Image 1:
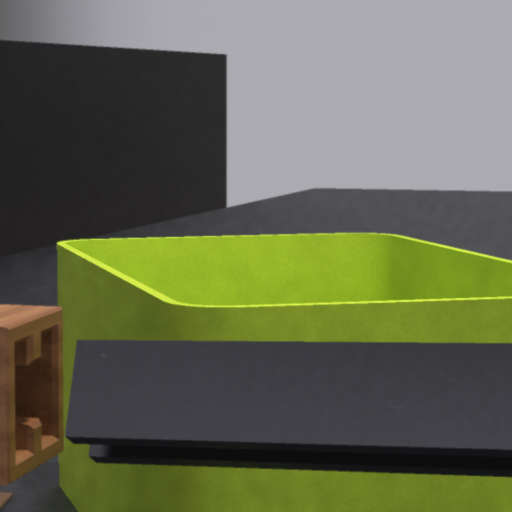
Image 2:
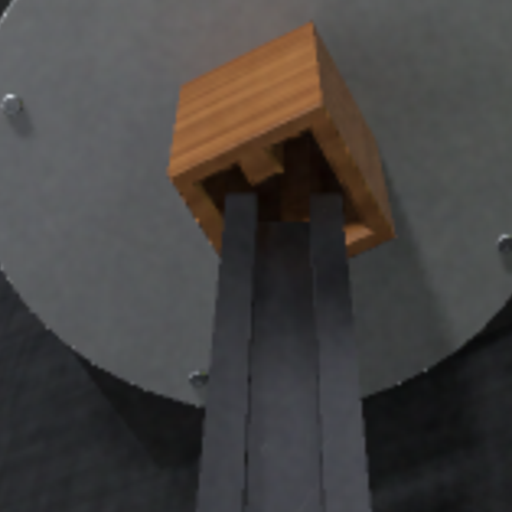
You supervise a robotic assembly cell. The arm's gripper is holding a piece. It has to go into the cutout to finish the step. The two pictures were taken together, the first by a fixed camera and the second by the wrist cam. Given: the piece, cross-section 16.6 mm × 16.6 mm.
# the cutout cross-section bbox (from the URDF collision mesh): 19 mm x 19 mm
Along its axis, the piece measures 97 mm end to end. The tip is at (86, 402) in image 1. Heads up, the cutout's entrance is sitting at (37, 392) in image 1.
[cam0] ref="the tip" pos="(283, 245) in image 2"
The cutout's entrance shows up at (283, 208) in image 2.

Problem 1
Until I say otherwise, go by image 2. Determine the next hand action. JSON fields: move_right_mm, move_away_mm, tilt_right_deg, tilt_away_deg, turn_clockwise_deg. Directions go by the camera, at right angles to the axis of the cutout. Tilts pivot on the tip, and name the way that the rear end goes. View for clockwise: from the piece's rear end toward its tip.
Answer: {"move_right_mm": 0.2, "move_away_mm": -1.3, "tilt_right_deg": 1, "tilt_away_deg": 2, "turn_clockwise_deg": -27}
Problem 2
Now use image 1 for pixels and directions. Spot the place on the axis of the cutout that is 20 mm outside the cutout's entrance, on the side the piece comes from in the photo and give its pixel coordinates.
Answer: (149, 399)
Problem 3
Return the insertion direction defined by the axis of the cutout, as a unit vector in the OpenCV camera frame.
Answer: [-0.95, -0.02, 0.32]
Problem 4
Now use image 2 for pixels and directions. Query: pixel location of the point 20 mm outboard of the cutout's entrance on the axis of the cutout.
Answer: (286, 276)
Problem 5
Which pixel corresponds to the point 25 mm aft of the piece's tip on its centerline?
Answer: (283, 337)
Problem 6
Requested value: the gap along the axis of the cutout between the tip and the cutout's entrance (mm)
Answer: 9.2 mm
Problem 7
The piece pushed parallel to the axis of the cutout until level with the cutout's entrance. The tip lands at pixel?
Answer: (282, 215)
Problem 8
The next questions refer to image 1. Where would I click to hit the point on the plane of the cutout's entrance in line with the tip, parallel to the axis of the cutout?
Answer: (36, 399)
